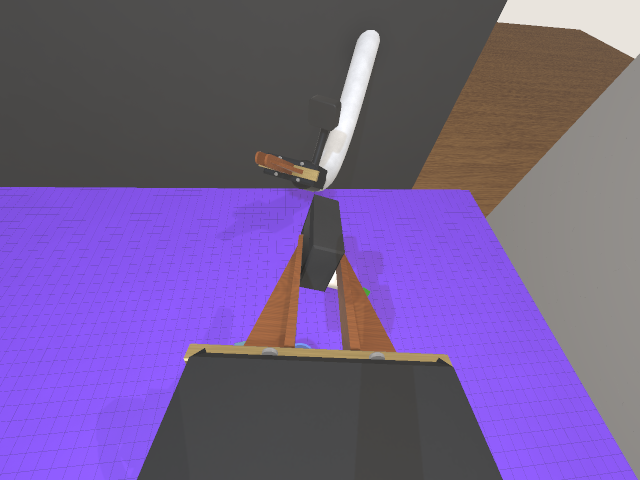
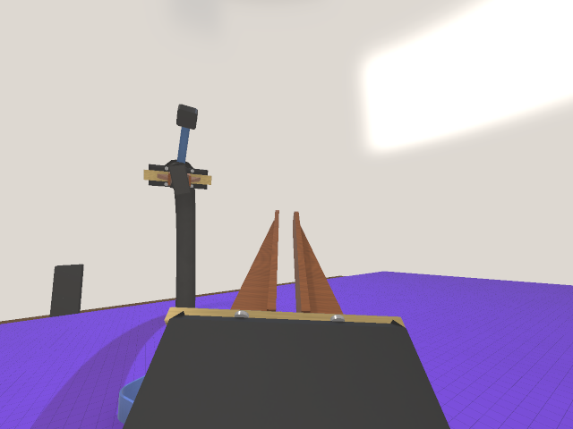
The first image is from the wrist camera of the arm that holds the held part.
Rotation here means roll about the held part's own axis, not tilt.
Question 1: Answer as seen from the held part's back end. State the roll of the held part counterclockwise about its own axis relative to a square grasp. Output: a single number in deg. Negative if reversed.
-12.8
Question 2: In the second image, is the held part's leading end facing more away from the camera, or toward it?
toward
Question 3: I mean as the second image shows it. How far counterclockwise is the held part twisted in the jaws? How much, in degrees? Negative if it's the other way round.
12.8
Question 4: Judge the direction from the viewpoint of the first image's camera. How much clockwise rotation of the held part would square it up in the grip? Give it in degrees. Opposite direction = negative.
-12.8
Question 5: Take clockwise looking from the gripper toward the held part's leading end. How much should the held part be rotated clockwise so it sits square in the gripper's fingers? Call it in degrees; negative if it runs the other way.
-12.8
